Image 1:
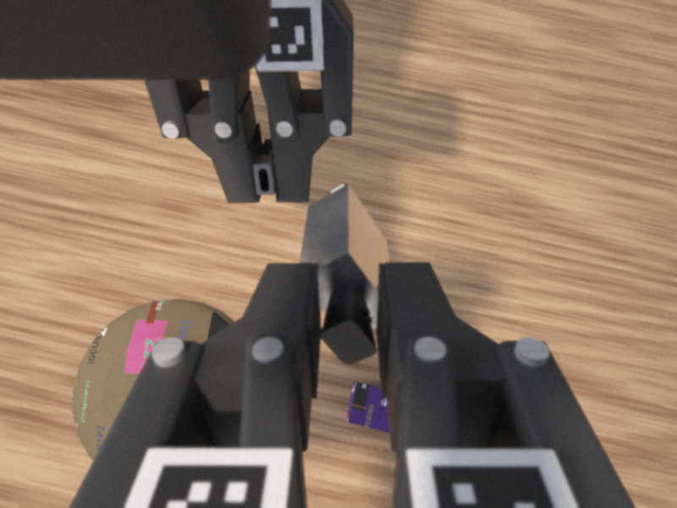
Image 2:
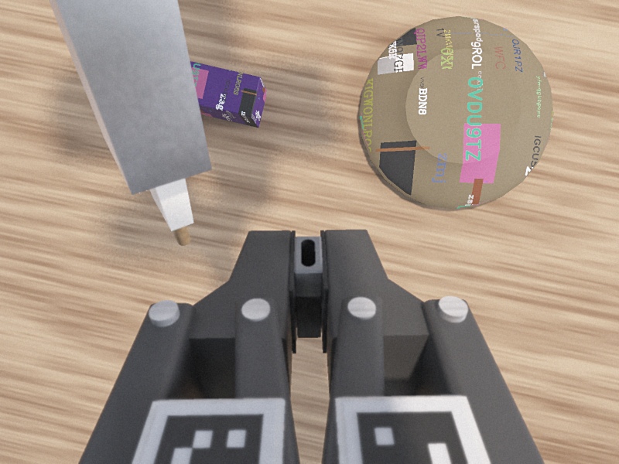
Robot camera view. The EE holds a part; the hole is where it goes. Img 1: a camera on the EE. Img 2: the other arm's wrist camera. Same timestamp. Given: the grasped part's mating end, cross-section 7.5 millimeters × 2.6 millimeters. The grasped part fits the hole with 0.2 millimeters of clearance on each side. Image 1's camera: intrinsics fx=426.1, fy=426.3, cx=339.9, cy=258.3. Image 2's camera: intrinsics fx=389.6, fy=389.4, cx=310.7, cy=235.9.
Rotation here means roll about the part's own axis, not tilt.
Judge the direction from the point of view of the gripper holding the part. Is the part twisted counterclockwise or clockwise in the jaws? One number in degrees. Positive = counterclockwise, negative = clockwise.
31

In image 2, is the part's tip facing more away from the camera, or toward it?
away

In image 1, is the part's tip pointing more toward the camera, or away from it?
away
